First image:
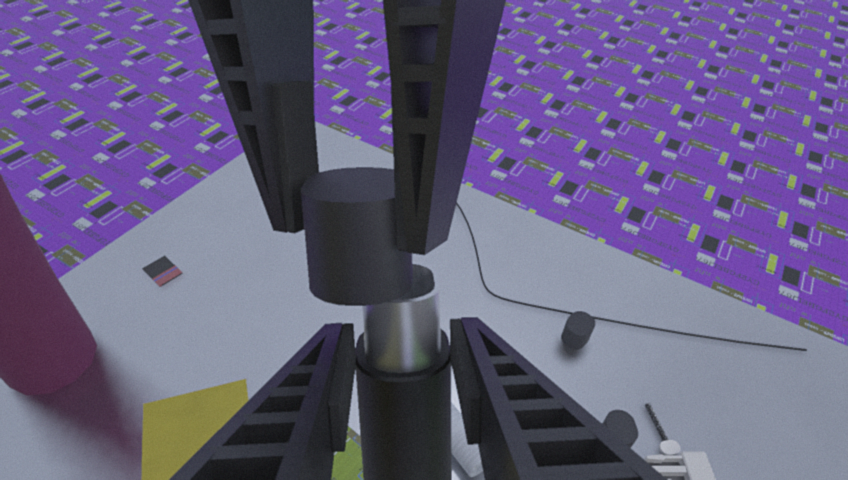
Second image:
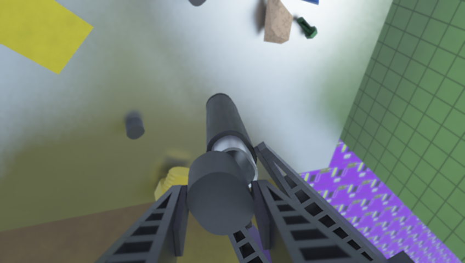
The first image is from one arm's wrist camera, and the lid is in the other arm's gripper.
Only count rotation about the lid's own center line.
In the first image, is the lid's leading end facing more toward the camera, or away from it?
Away

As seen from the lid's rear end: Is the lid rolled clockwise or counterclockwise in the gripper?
Counterclockwise

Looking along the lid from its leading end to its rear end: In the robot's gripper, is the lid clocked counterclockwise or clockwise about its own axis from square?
Clockwise

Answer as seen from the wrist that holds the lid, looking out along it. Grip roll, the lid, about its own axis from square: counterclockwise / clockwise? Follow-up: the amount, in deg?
30.0° counterclockwise

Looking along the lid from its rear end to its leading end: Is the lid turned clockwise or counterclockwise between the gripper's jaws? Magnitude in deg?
30.0° counterclockwise
